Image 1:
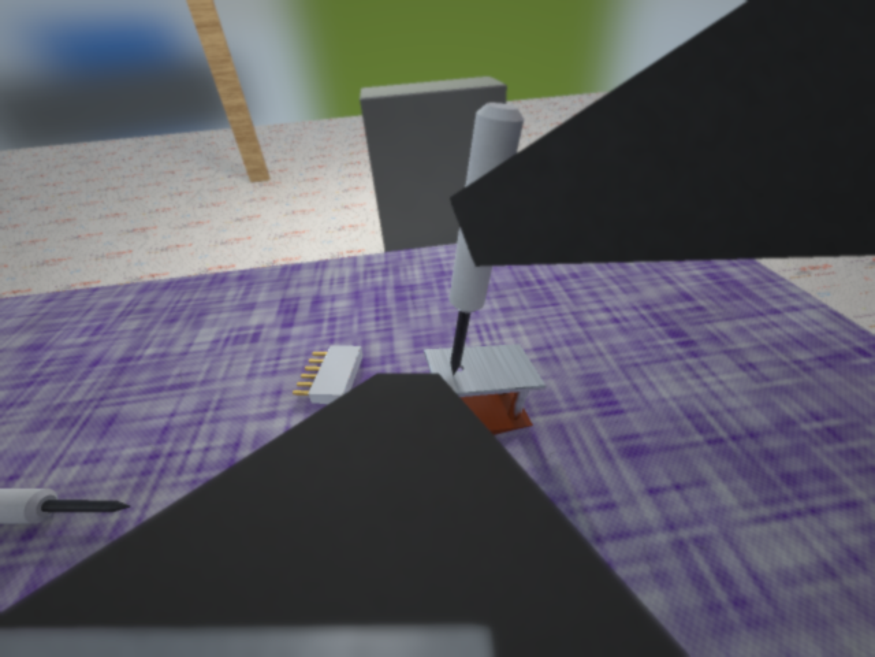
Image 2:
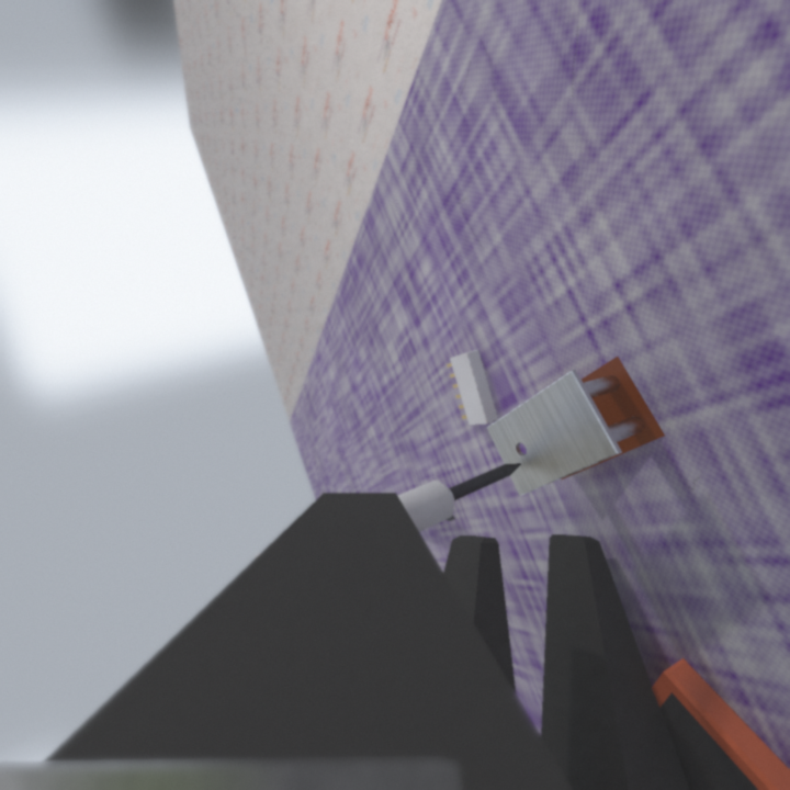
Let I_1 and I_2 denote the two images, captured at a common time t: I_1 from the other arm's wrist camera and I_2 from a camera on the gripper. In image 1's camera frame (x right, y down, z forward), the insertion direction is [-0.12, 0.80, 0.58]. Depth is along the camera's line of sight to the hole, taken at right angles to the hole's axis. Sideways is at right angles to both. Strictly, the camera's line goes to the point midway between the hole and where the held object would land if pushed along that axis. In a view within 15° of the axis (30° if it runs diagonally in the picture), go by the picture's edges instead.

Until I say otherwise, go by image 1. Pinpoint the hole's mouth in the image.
(458, 367)
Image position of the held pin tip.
(453, 375)
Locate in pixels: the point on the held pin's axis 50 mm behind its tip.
(476, 250)
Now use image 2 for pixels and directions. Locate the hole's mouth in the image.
(521, 449)
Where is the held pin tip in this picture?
(520, 464)
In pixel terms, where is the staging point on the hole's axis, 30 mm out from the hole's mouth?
(447, 475)
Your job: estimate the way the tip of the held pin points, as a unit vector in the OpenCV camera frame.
[0.82, -0.23, 0.52]
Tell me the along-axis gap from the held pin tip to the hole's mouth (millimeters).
0.2 mm
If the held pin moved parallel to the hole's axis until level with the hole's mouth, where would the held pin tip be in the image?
(520, 463)
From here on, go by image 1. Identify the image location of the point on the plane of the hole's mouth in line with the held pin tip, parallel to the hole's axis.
(453, 375)
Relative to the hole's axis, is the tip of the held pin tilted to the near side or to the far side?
Far side
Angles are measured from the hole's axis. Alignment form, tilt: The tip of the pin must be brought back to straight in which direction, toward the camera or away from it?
The tip must be brought back 2° toward the camera.
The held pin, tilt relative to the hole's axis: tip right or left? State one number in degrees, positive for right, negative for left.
+1
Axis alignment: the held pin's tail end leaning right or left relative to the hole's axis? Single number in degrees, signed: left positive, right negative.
+1
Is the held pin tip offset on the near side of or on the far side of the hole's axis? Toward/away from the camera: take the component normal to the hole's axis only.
Near side
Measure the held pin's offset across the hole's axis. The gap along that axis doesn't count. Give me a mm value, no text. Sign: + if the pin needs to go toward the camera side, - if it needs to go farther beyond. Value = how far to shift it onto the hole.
-4.8
